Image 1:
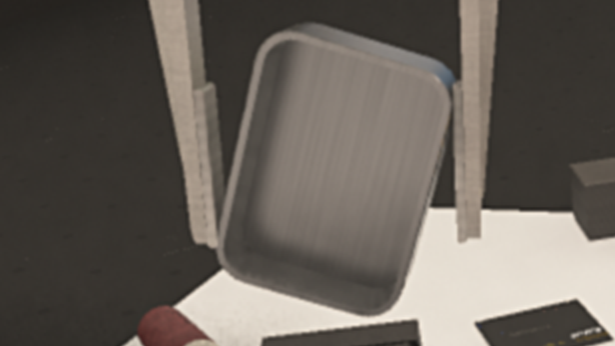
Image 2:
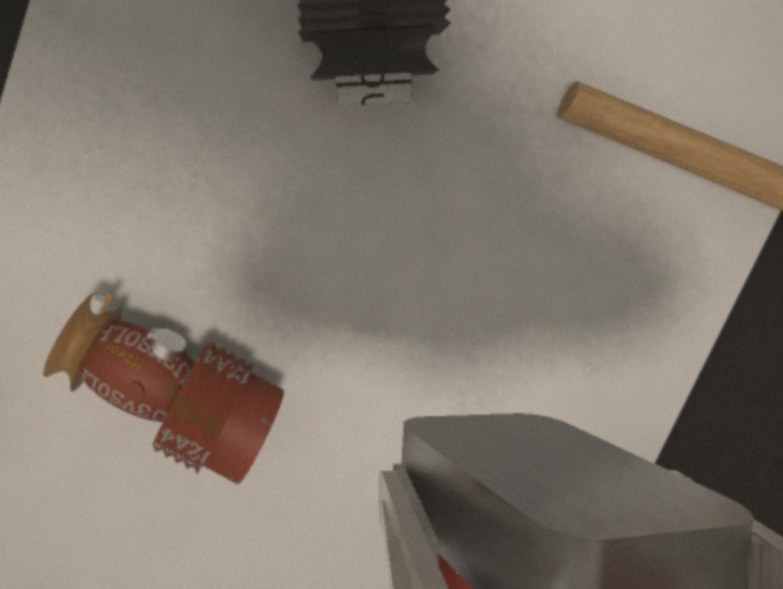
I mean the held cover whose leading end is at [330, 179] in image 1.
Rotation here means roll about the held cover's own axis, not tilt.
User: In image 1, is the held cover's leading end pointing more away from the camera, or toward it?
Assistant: toward
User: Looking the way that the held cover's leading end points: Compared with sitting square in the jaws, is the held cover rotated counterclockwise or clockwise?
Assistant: counterclockwise
